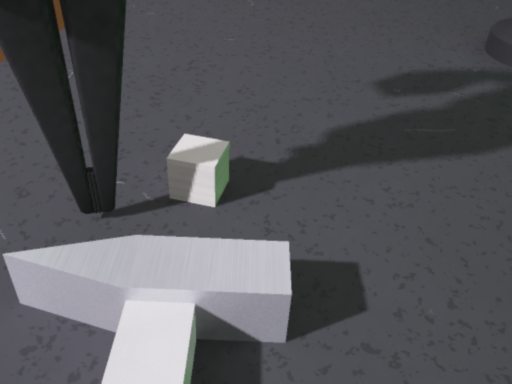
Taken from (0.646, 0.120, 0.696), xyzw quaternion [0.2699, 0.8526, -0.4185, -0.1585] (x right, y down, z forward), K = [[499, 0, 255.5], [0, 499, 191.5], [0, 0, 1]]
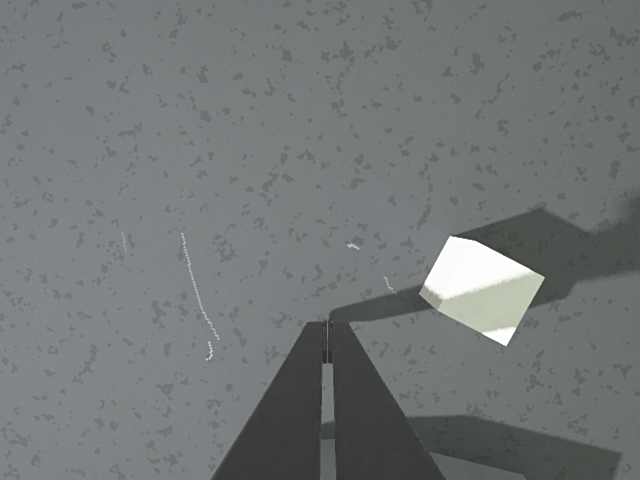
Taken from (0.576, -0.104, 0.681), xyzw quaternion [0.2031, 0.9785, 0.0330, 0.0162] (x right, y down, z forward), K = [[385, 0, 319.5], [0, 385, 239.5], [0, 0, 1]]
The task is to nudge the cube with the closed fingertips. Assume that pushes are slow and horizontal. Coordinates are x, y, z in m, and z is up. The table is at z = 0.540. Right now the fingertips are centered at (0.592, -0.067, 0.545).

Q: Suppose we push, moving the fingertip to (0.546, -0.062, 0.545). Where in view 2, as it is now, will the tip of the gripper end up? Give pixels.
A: (453, 287)

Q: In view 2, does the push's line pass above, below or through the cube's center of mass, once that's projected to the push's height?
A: Through it

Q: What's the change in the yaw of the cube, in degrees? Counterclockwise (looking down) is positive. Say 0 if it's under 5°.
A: 0

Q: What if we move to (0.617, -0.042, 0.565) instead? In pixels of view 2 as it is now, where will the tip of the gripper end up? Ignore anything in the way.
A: (288, 444)

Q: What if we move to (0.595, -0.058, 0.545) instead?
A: (330, 352)
